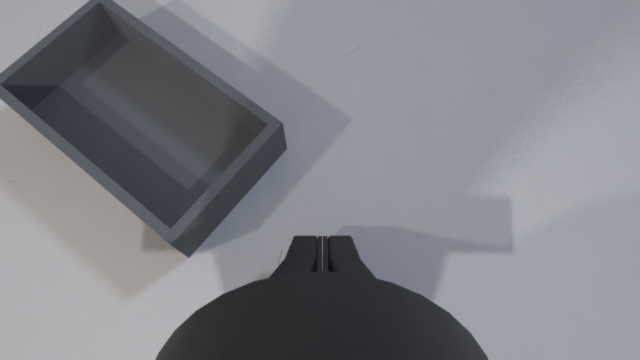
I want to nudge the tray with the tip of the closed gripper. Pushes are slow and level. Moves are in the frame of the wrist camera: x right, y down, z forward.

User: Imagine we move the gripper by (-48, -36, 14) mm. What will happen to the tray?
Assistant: It slides along with almost no turn.

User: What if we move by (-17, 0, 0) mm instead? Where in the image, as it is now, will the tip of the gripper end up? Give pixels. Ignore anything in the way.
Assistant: (277, 262)
